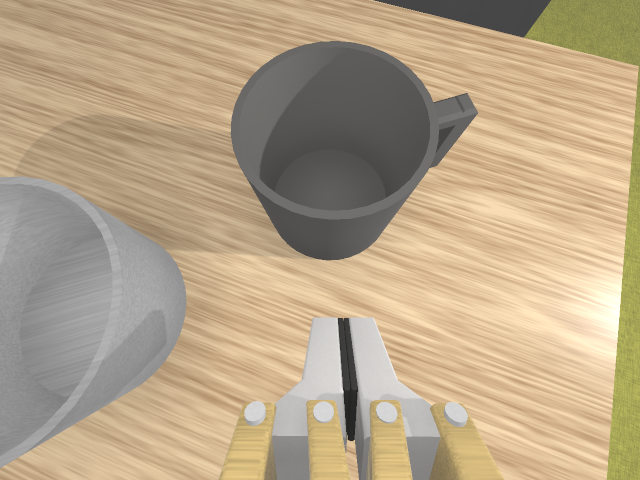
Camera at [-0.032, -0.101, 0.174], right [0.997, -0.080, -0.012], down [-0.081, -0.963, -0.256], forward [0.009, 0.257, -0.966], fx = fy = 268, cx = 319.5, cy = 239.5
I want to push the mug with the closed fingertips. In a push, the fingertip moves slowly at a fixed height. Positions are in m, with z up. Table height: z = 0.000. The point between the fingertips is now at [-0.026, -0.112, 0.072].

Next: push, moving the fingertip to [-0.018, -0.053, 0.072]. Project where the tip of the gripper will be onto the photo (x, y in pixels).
[345, 190]

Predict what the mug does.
It slides along with almost no turn.

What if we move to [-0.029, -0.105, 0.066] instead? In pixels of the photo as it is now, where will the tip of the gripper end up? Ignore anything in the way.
[329, 320]

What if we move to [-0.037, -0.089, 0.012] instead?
[312, 290]
